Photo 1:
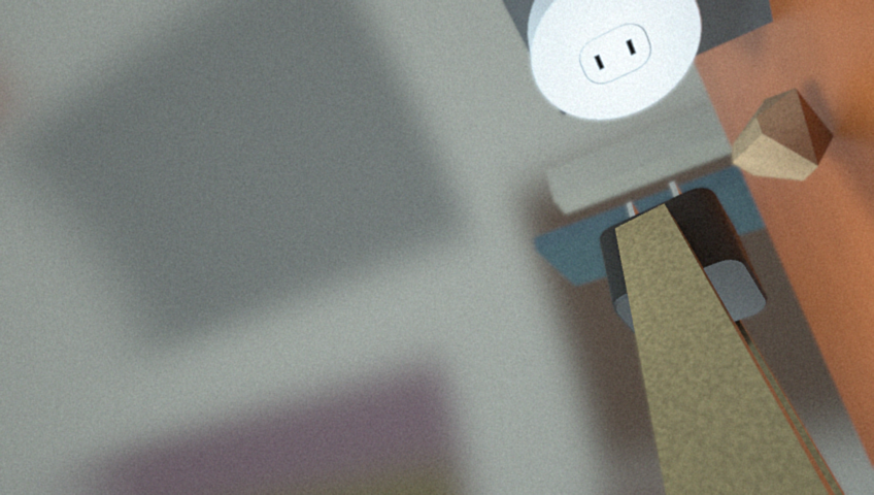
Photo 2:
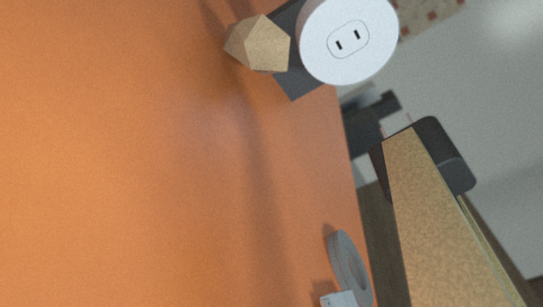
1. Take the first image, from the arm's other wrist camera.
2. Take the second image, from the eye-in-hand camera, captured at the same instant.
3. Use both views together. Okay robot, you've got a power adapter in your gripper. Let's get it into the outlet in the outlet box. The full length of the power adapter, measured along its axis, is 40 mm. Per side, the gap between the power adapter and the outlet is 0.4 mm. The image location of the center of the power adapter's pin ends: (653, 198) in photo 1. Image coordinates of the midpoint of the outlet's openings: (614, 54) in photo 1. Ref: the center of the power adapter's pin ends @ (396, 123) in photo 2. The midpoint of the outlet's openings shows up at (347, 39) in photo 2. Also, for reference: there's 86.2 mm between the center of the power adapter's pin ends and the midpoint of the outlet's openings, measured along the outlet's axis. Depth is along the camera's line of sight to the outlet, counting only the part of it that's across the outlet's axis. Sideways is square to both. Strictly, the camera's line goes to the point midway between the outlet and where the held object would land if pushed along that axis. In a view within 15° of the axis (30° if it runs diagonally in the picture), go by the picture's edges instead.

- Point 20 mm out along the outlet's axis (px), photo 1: (623, 81)
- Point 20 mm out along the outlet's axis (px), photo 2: (355, 54)
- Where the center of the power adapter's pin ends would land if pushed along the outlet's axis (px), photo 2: (352, 42)
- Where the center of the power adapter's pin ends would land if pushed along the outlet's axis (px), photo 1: (607, 50)
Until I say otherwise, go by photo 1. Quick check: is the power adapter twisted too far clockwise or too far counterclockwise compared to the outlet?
counterclockwise
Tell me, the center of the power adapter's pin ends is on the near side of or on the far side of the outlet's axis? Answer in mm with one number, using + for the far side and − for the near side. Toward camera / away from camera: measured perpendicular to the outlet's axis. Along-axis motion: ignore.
-3.1
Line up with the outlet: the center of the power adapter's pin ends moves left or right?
Right
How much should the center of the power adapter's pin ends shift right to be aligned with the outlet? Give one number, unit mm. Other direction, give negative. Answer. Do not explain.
2.2
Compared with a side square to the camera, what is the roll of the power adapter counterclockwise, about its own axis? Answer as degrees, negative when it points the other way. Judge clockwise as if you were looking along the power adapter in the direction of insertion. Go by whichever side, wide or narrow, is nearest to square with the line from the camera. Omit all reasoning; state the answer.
11
